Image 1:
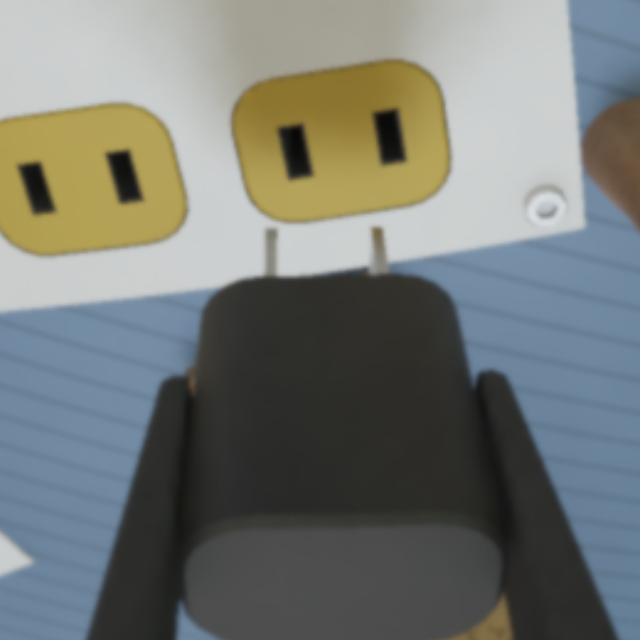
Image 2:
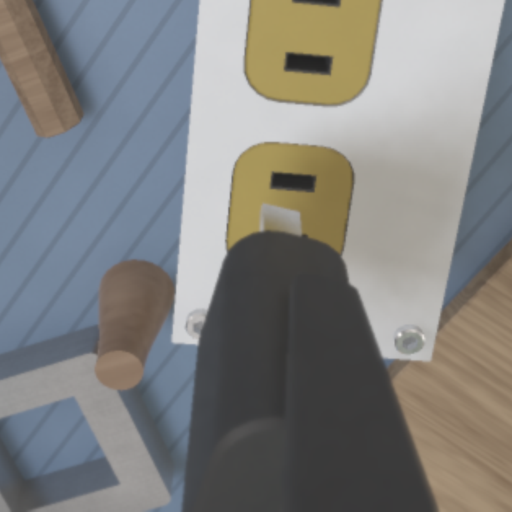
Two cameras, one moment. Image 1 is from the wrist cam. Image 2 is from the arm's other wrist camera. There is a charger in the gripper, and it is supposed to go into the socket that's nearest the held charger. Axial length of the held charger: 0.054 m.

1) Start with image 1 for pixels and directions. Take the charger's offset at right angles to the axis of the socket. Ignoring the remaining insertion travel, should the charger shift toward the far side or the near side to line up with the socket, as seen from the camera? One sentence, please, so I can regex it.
It should shift toward the near side.
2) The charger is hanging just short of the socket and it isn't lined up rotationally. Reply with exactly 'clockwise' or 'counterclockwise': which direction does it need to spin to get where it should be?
counterclockwise
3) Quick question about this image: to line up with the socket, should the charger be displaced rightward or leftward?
It should be displaced rightward.
